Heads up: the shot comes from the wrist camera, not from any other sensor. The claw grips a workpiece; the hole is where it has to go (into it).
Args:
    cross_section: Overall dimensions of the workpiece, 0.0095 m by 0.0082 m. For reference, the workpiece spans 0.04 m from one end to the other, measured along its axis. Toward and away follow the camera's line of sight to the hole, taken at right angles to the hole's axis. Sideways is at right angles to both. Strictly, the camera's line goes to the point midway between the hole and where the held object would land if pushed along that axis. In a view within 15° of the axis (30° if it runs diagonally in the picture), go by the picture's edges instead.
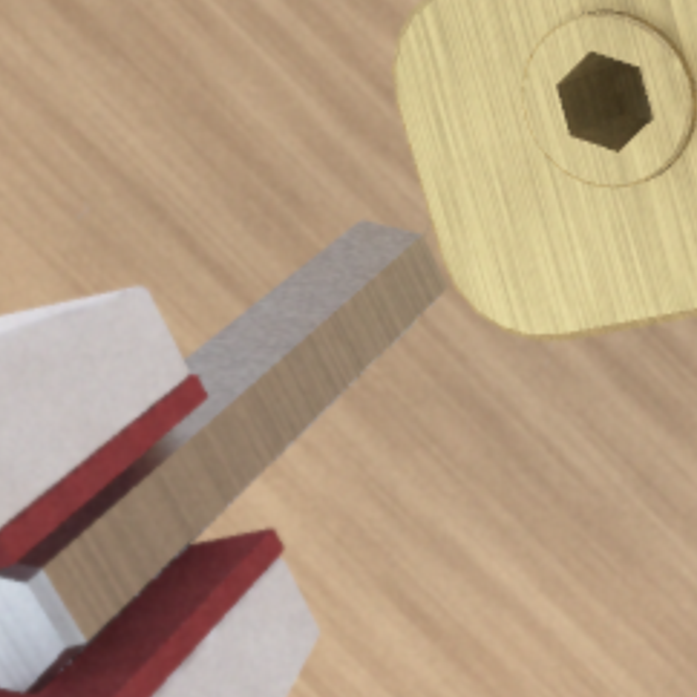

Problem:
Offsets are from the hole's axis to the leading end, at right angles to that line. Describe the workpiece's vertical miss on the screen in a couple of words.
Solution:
Too far down

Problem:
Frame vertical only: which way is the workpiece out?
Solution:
Toward the bottom

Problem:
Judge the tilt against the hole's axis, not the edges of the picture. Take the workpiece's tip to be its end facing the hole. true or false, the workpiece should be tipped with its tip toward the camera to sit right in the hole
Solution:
true

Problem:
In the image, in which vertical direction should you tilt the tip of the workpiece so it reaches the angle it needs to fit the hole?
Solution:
Down

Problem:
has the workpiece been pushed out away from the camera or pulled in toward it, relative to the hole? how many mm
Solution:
pushed out away from the camera, 6 mm

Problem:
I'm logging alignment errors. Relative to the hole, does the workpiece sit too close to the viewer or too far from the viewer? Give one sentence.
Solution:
It sits too far from the viewer.
